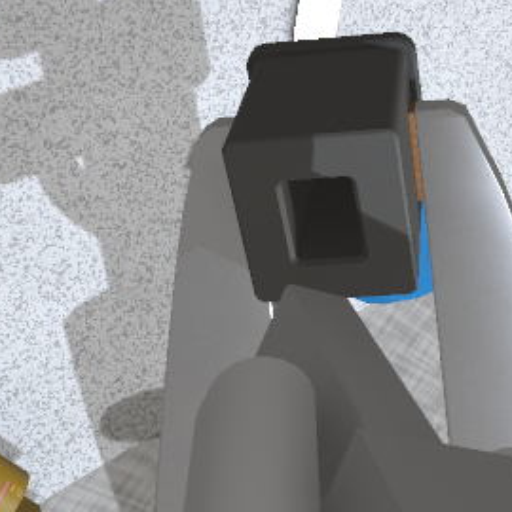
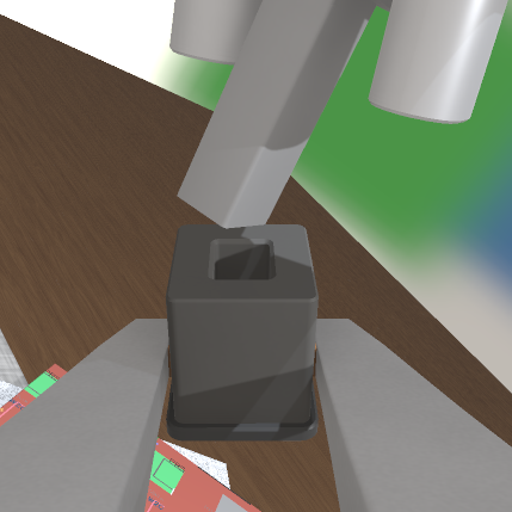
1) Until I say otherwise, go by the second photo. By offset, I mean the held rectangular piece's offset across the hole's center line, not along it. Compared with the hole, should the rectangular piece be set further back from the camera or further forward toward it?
Further back
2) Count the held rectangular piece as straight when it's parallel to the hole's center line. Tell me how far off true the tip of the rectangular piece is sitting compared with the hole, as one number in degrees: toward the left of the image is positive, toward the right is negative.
25°
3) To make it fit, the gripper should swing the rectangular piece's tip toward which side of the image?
Right
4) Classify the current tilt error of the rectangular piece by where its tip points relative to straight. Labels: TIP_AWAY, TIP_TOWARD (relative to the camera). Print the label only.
TIP_TOWARD
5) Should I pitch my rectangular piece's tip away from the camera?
Yes.
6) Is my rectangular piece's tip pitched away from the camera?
No.
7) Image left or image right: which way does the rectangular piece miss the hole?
Image left
